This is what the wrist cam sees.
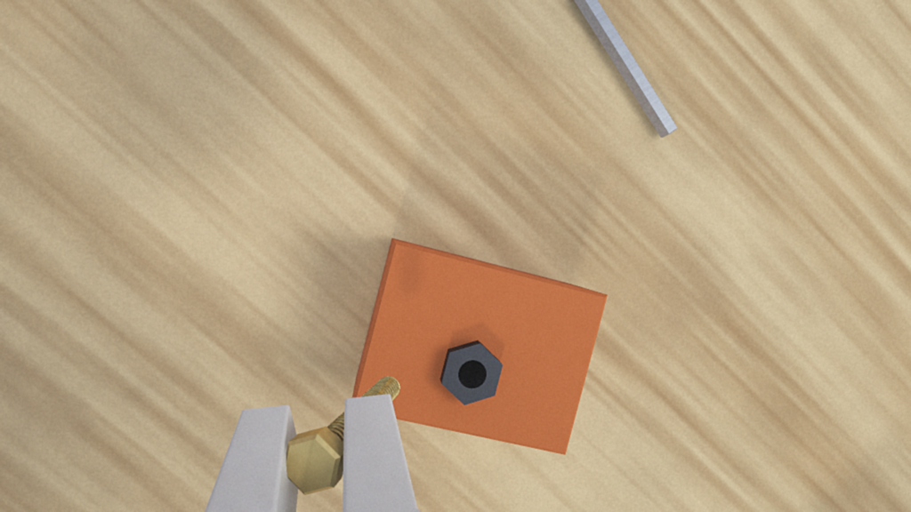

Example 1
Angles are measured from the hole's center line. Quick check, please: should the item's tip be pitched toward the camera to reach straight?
Yes

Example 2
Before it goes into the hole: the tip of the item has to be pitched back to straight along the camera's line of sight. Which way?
Toward the lens

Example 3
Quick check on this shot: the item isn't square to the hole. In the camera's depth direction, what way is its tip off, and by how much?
Away from the camera, 6°

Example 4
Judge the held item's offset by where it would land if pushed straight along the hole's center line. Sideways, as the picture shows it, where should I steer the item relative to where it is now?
Further right

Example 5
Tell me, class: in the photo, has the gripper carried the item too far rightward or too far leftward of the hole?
It has carried it too far leftward.

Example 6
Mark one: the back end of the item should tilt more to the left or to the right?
right

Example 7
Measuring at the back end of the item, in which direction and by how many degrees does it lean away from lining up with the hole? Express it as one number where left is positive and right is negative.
+15°

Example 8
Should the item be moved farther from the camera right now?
Yes
